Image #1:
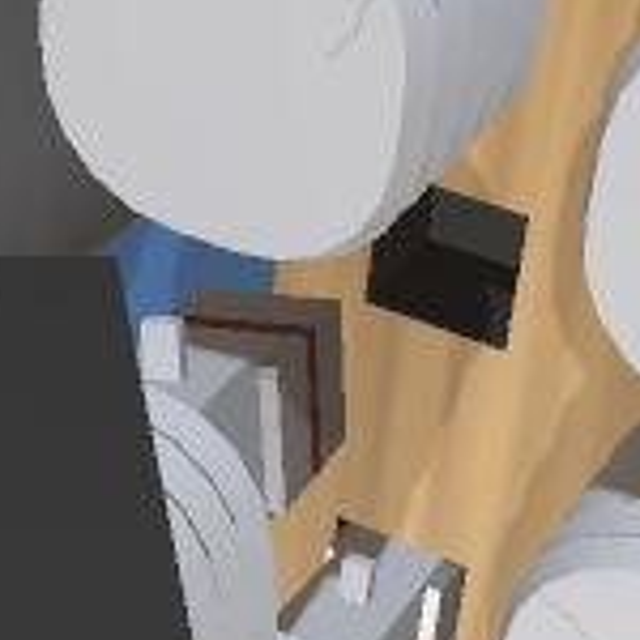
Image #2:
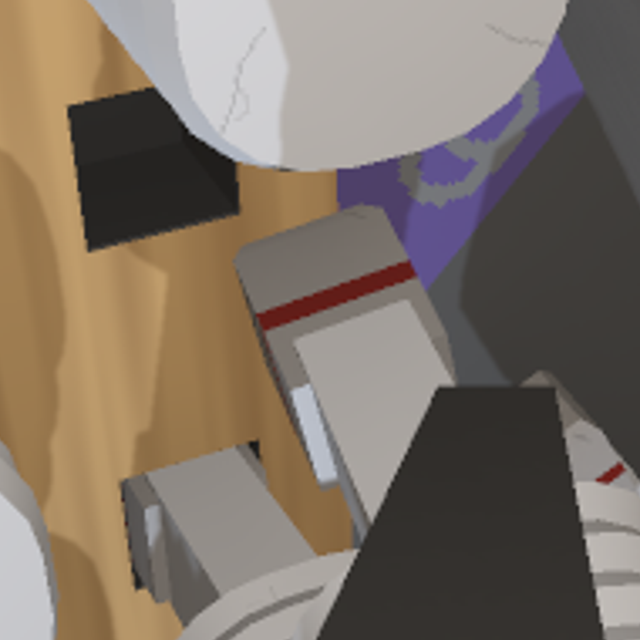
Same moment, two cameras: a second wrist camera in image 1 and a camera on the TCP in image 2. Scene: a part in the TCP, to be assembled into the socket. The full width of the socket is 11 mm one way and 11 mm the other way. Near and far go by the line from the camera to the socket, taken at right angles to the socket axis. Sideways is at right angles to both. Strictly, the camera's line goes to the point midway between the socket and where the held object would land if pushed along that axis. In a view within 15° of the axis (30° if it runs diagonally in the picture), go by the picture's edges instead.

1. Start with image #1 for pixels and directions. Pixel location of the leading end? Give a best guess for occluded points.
(283, 352)

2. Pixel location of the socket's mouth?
(443, 260)

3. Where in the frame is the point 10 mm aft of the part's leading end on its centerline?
(228, 411)

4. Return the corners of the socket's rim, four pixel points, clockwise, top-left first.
(383, 170), (526, 218), (503, 349), (367, 300)

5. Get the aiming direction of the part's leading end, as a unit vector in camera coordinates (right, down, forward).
[0.39, -0.44, 0.81]

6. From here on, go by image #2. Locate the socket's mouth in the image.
(157, 162)

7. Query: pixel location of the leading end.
(313, 268)

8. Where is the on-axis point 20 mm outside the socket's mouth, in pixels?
(274, 317)

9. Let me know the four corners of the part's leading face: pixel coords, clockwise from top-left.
(241, 245), (360, 203), (381, 289), (268, 330)

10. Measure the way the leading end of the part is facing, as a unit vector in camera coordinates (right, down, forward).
[-0.39, -0.76, 0.52]

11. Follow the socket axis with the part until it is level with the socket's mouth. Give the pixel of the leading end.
(215, 145)

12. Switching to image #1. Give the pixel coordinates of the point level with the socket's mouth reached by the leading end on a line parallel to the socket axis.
(390, 244)

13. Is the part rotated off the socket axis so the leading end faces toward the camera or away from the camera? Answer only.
away

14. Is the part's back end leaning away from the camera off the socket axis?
no

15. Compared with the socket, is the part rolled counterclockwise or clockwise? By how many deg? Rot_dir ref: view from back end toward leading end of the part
12° counterclockwise

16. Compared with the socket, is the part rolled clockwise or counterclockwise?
counterclockwise

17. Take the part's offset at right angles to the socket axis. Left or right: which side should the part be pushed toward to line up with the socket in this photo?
right

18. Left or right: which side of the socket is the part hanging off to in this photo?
left

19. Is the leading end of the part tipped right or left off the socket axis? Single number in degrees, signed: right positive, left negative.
-1

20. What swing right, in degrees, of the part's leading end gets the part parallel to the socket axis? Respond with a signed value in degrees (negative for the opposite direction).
1

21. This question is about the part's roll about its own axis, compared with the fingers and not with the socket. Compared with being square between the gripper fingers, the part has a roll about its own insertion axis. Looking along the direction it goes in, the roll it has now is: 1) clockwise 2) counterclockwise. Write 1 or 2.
2

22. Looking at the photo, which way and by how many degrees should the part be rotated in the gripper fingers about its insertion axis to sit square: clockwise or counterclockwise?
clockwise, 10°

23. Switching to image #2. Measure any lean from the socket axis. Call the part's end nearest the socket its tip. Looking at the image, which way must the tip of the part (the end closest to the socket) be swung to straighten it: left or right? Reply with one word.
left
